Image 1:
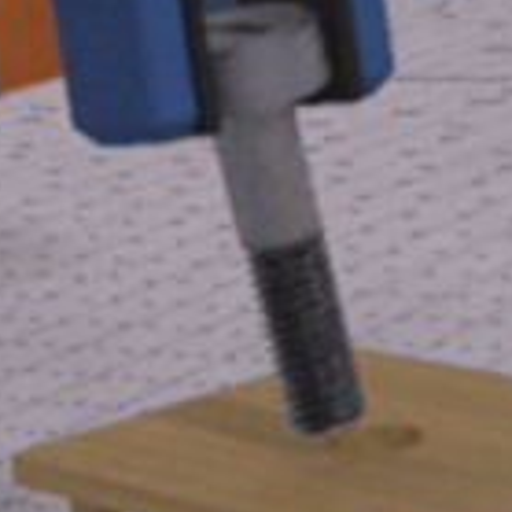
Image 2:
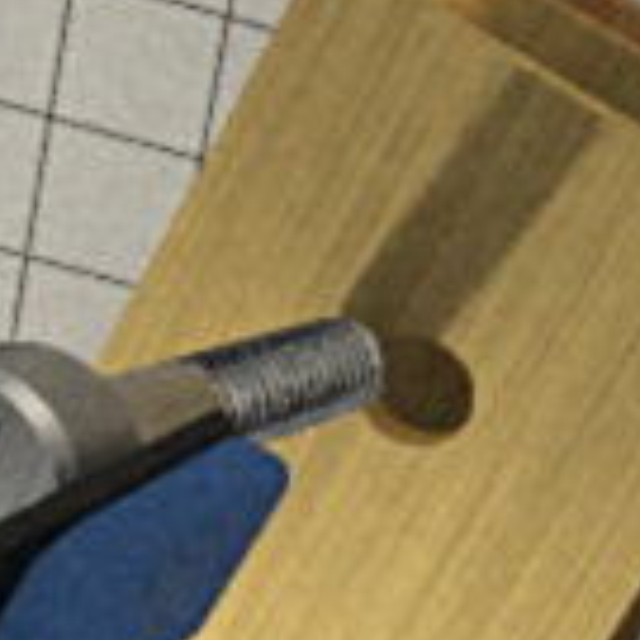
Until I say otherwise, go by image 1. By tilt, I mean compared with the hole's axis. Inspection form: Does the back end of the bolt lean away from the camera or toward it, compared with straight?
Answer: The back end leans 6.3° toward the camera.

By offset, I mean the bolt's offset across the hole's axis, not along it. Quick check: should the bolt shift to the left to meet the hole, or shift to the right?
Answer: It should shift to the right.

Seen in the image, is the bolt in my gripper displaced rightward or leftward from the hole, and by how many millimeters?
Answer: Leftward, 4.3 mm

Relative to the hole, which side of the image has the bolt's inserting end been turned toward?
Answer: Right

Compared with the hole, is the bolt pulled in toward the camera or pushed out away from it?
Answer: Pulled in

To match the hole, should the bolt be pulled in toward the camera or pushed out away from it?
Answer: Pushed out
